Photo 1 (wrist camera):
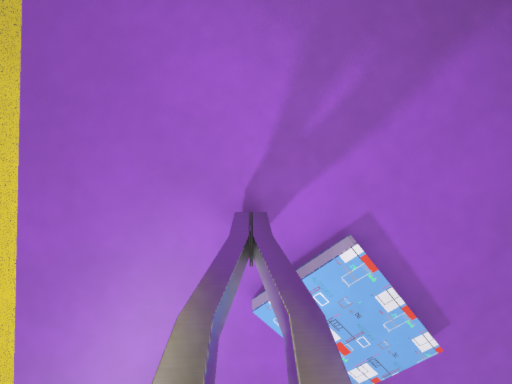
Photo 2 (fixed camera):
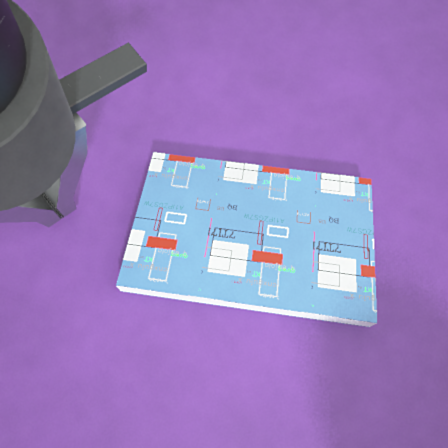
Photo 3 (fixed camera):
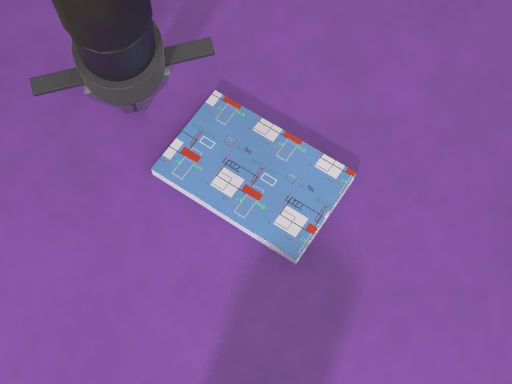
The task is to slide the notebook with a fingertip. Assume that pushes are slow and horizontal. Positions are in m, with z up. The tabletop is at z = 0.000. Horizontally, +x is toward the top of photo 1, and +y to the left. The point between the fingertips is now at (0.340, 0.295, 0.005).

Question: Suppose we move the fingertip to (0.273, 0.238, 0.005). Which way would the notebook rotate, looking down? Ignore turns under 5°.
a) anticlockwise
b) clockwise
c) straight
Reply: c
